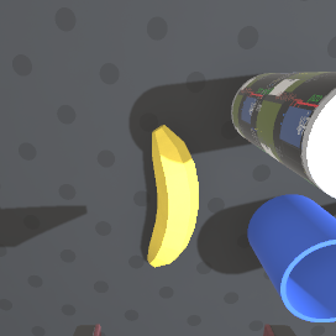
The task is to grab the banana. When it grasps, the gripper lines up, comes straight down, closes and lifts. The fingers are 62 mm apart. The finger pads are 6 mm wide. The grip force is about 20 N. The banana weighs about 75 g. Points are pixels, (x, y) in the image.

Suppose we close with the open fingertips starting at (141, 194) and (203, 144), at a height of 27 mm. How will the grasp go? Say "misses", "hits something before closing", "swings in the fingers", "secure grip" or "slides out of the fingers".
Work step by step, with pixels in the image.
Way in: clear.
The fingers overlap it by 2 mm from their tips.
They meet a corner or a slope.
That's too steep for friction to hold.
Answer: slides out of the fingers
